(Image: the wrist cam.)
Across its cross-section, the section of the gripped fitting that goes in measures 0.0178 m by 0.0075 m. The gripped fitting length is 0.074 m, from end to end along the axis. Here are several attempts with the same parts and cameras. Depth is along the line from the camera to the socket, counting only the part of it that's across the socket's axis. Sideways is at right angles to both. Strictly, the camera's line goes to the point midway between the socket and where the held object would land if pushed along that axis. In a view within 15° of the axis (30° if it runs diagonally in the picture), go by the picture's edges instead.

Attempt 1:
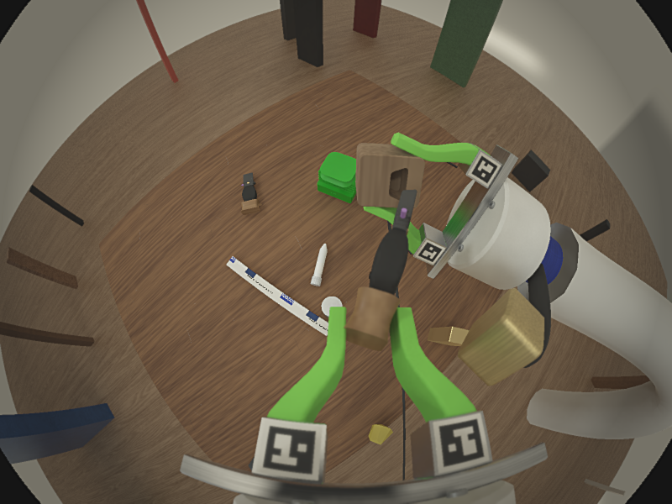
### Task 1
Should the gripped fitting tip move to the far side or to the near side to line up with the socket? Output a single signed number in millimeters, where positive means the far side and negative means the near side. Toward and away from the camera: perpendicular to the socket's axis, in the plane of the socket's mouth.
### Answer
-5.0

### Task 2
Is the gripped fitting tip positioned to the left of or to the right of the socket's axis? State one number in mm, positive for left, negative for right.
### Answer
-0.8
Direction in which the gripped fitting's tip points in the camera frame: [0.37, -0.80, 0.47]

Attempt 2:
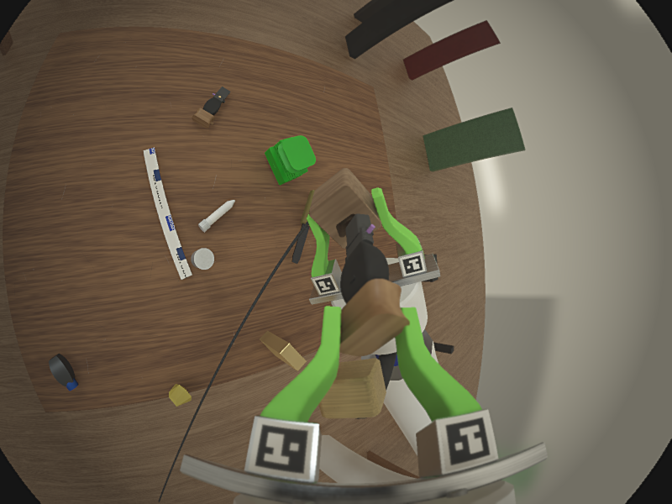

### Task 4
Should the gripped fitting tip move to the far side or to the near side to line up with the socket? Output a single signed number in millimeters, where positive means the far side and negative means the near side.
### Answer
3.3

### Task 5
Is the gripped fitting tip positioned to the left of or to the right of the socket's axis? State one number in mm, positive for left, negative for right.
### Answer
-4.0
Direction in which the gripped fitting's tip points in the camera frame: [-0.01, -0.62, 0.78]

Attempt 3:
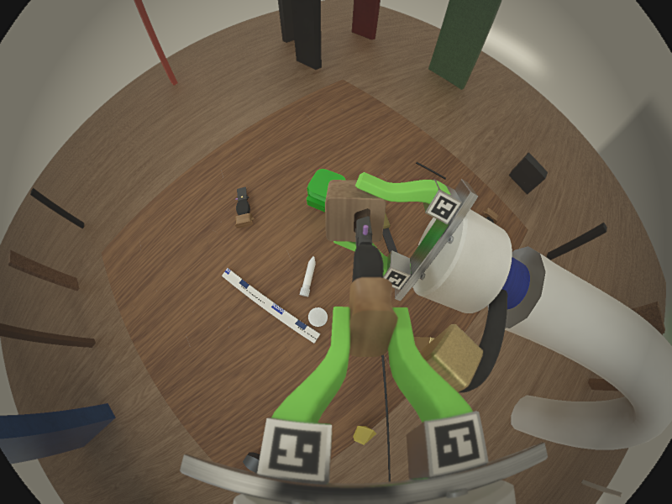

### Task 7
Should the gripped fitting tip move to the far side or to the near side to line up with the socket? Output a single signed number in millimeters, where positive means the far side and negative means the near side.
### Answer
0.0

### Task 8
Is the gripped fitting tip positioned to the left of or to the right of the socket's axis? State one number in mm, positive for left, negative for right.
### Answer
0.0
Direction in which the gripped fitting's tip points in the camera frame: [0.05, -0.58, 0.81]

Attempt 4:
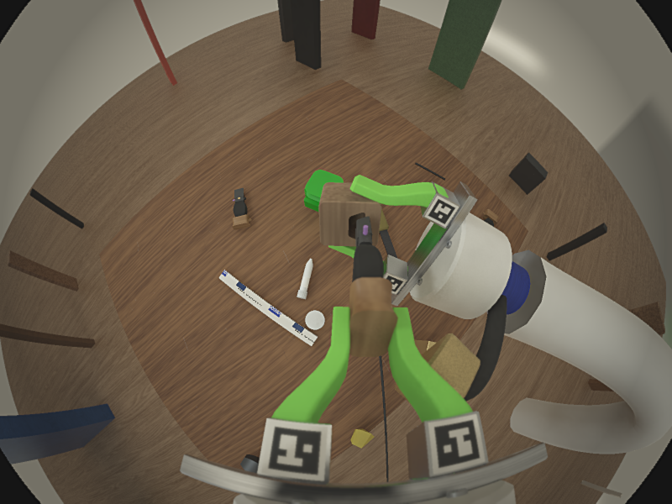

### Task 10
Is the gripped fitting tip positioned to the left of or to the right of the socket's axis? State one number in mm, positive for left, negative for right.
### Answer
-3.3
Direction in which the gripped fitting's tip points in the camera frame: [0.05, -0.58, 0.81]

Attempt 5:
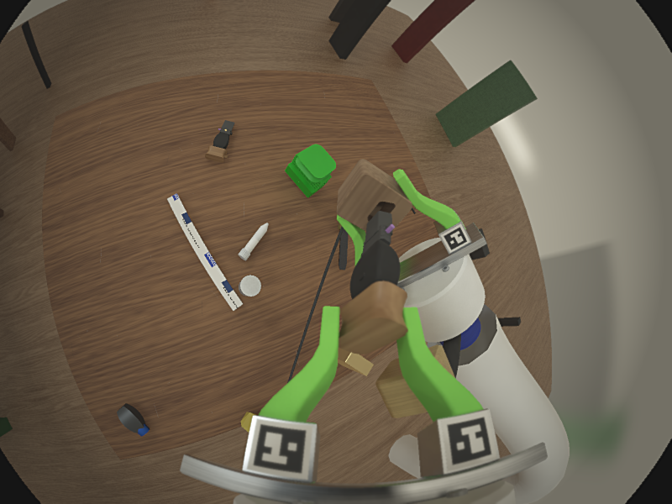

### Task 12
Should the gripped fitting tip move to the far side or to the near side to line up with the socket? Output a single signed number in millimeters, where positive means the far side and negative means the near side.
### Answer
-2.2

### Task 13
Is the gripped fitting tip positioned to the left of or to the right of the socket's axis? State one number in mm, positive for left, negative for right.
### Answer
2.1
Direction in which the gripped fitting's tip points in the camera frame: [0.17, -0.65, 0.74]

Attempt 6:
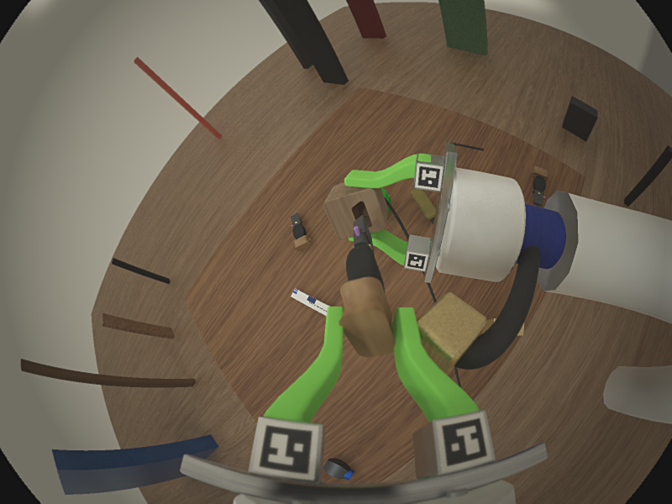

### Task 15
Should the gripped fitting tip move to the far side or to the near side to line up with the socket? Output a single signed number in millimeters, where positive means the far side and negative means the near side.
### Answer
1.2

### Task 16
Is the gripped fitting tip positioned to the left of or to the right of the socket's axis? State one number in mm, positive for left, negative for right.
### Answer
-2.1
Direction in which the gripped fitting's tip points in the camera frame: [0.05, -0.58, 0.81]

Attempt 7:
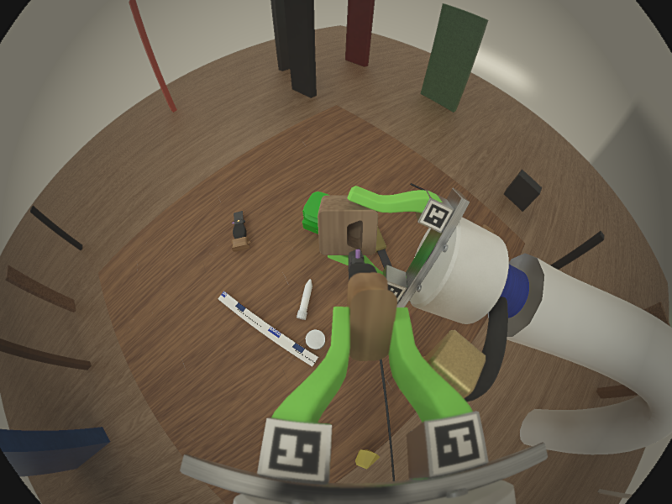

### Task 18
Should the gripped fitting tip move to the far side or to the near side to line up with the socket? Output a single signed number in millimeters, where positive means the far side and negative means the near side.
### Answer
-16.2

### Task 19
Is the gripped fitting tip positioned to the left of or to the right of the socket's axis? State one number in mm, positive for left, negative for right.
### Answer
1.9
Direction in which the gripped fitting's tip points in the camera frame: [-0.01, -0.26, 0.97]

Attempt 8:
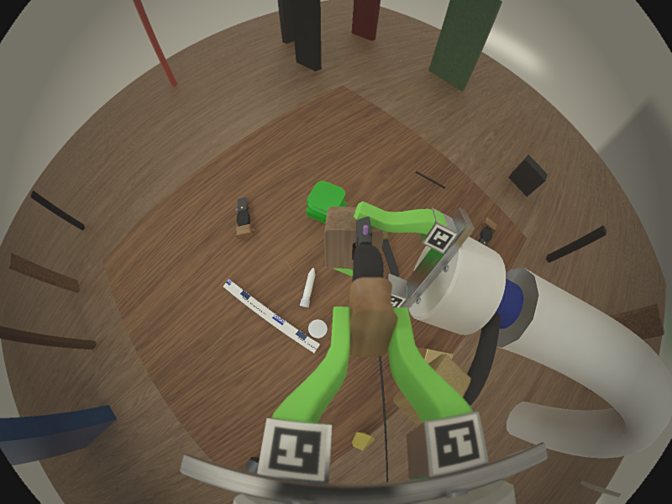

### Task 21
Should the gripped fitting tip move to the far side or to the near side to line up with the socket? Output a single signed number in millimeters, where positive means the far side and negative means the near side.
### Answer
17.4

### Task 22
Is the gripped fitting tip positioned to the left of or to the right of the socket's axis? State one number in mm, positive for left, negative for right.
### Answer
-2.7
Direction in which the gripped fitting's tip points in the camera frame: [0.05, -0.58, 0.81]
